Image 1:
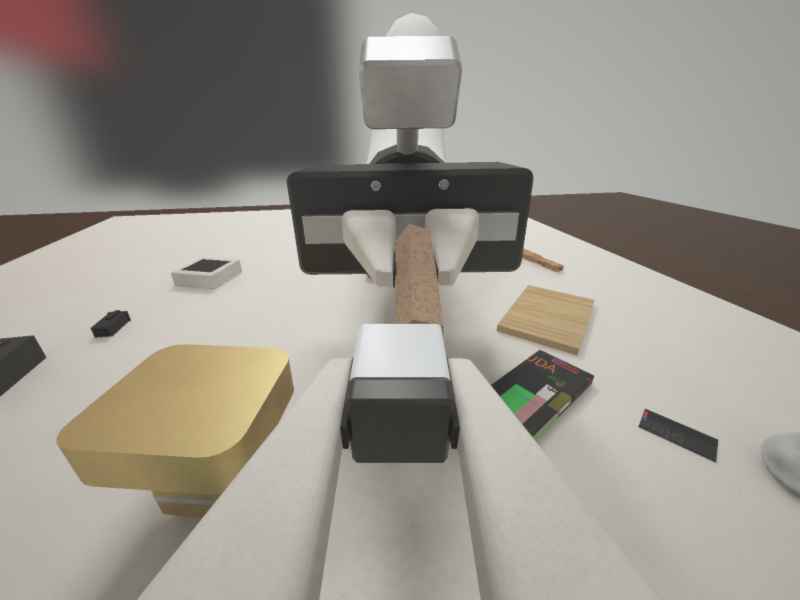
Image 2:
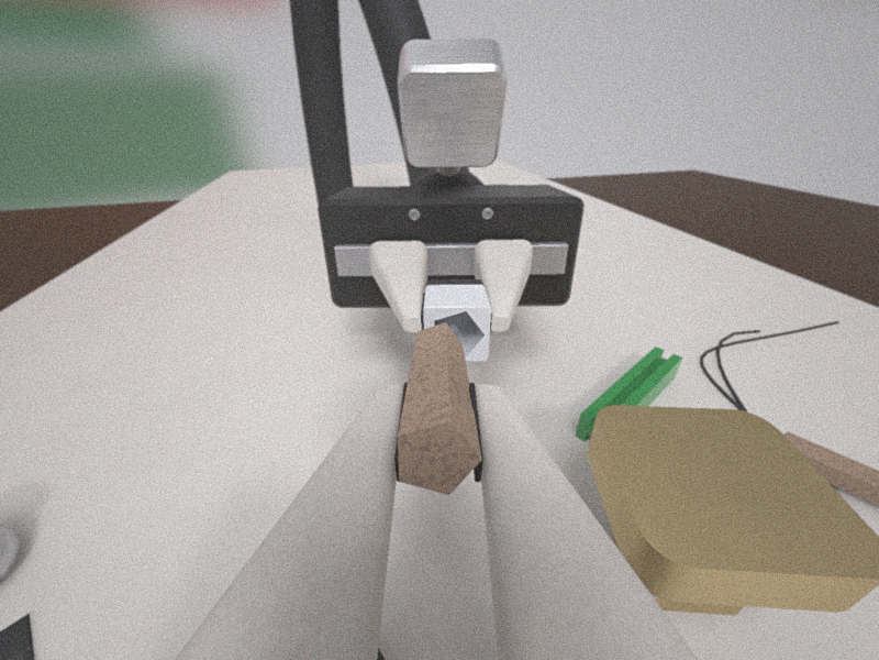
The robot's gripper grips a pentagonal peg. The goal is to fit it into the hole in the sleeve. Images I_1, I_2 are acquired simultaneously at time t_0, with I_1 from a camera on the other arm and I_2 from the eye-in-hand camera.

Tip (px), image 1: (421, 337)
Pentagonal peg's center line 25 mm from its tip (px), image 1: (417, 280)
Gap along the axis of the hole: 6.3 mm
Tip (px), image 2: (437, 345)
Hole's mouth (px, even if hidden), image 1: (400, 353)
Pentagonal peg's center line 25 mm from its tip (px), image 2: (437, 384)
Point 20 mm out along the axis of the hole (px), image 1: (400, 310)
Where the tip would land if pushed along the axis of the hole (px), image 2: (438, 335)
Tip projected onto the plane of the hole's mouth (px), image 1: (422, 353)
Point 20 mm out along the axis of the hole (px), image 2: (460, 372)
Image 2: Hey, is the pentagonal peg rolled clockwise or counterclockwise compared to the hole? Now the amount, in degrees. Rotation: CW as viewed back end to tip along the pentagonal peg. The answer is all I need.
Clockwise, 1°
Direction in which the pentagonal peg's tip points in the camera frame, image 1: [0.00, 0.65, -0.76]
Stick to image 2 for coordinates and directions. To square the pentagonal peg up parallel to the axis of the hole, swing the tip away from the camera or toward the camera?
Toward
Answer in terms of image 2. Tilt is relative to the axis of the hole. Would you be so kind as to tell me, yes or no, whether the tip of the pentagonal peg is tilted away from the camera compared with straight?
Yes
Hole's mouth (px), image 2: (456, 335)
